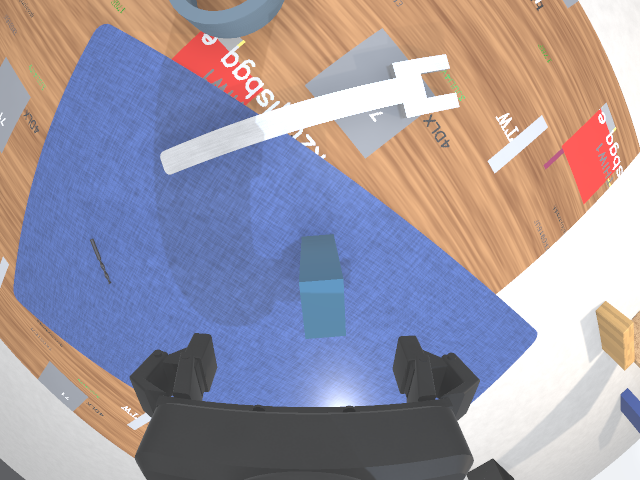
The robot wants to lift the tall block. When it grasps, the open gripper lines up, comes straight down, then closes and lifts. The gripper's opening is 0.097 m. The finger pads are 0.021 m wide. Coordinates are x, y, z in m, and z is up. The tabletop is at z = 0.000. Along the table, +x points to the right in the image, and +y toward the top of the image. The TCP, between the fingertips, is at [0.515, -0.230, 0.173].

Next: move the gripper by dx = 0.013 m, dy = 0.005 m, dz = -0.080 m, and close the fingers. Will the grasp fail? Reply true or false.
false

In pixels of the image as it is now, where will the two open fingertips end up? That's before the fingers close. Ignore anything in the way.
[257, 278] and [387, 279]
